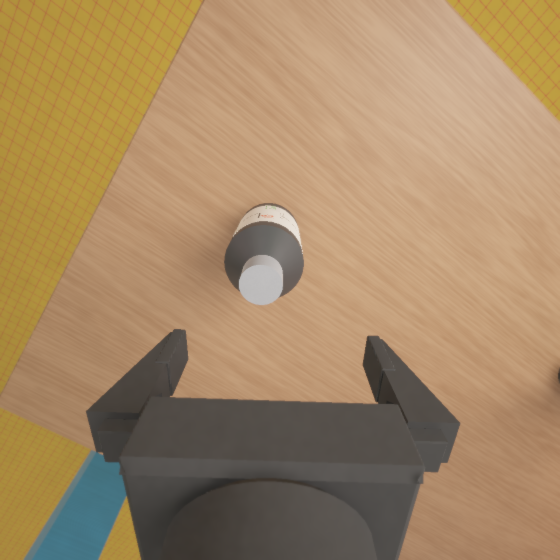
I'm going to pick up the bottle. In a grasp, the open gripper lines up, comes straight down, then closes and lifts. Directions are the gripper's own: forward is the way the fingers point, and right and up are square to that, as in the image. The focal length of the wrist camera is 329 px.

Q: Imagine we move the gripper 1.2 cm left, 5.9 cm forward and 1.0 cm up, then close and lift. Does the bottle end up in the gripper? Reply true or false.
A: true

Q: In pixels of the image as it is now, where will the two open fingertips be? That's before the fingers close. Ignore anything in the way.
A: [192, 278] and [328, 283]

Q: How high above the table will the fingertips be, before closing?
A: 12.4 cm

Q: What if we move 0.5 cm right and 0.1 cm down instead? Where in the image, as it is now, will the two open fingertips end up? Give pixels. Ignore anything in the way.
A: [196, 346] and [373, 351]

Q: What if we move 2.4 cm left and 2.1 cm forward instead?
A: [155, 322] and [313, 327]

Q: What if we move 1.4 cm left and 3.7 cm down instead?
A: [165, 401] and [328, 406]

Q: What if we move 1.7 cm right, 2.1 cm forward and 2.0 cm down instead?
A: [230, 354] and [381, 359]
